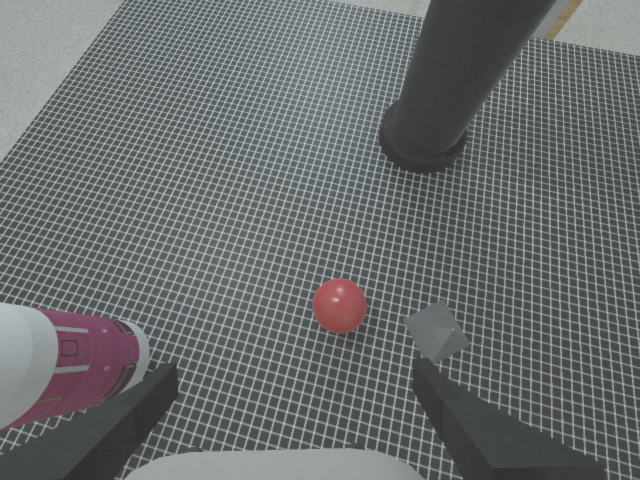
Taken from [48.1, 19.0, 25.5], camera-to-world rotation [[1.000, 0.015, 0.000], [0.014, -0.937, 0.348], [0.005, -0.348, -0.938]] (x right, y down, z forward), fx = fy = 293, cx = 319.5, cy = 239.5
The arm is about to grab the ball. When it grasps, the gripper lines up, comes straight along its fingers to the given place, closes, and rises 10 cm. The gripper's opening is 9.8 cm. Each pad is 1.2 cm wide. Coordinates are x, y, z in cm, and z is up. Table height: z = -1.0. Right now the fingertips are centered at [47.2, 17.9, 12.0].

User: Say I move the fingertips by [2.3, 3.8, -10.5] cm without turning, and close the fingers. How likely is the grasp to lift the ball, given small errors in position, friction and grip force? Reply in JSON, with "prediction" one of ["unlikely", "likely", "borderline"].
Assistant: {"prediction": "likely"}

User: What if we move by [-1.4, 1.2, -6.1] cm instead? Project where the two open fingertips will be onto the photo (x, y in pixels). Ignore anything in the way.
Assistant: [203, 348] and [359, 345]

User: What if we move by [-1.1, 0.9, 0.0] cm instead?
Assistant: [157, 355] and [385, 350]

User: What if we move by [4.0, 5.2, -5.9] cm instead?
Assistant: [291, 285] and [438, 283]

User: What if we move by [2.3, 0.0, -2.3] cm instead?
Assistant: [246, 375] and [444, 371]

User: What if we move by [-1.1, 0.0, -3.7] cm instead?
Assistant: [188, 372] and [371, 368]

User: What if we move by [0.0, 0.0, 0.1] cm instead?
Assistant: [177, 379] and [412, 374]

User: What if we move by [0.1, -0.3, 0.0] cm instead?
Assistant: [178, 387] and [414, 382]

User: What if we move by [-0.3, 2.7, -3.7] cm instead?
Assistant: [209, 320] and [382, 317]
